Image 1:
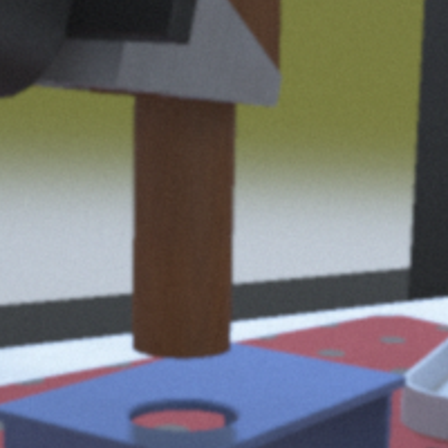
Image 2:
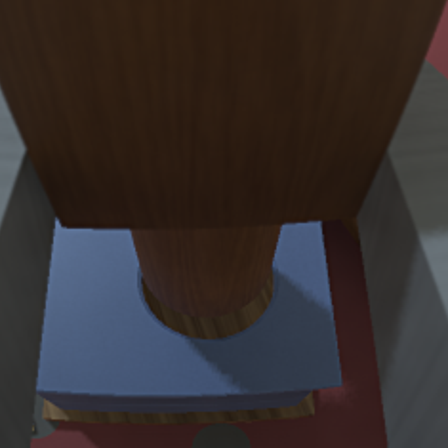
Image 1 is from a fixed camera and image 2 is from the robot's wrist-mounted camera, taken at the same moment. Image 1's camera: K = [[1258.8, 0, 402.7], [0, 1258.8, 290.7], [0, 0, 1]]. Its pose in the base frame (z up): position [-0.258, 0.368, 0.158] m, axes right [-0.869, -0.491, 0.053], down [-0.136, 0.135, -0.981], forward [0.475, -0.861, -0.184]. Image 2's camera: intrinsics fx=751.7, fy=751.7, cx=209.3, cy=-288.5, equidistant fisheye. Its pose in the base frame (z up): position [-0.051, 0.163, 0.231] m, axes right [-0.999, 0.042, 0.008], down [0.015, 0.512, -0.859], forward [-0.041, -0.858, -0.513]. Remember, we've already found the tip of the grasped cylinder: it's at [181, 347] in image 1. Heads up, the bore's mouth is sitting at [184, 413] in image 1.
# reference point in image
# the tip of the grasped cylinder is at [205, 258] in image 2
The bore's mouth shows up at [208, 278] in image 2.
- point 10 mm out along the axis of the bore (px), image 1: [184, 377]
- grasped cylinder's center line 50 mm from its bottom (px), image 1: [184, 155]
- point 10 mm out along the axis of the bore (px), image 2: [208, 266]
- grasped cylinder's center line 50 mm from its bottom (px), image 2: [204, 157]
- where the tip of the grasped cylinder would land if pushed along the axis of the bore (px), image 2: [205, 281]
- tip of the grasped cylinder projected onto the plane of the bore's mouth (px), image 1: [180, 414]
